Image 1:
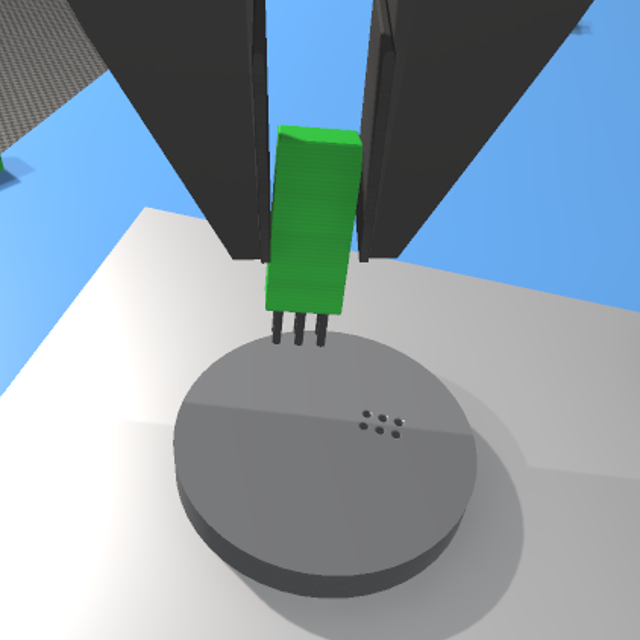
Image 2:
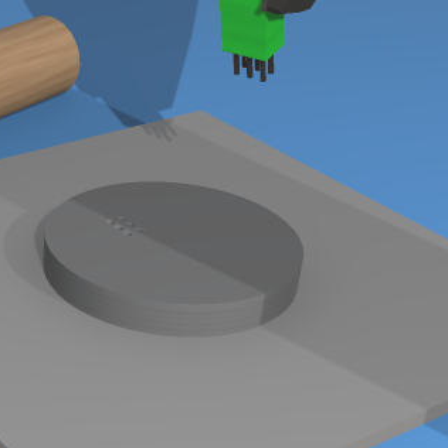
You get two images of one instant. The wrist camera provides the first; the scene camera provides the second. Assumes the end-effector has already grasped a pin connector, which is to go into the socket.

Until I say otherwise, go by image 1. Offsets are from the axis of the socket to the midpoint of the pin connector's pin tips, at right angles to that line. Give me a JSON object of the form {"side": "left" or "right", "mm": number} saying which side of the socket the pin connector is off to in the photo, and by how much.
{"side": "left", "mm": 17.6}
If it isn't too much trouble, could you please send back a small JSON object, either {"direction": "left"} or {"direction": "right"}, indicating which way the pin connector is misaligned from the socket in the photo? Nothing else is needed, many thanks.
{"direction": "left"}
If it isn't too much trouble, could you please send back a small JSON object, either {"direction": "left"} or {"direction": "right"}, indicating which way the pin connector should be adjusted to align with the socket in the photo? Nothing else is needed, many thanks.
{"direction": "right"}
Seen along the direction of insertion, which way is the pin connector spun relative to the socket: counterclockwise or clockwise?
It's spun counterclockwise.
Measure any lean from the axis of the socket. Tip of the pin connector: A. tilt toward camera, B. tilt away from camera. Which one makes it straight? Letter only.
B
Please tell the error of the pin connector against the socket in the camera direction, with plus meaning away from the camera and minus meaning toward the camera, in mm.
-20.1 mm
